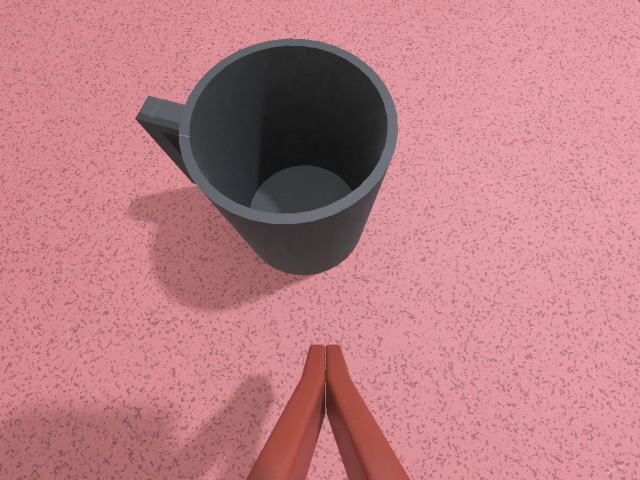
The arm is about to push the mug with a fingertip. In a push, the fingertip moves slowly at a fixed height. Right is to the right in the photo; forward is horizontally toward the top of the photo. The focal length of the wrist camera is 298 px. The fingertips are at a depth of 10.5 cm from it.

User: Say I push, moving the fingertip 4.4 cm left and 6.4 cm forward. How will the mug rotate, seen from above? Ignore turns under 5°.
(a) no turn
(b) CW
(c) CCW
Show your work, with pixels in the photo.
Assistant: The push goes from [325, 363] to [218, 198].
In the photo, it goes mostly up.
The center of mass is at [288, 185]. Projected to the push's height, it's at [281, 160].
The push's line passes left of the center of mass.
Pushing up, left of the center of mass, turns it clockwise.
Answer: b
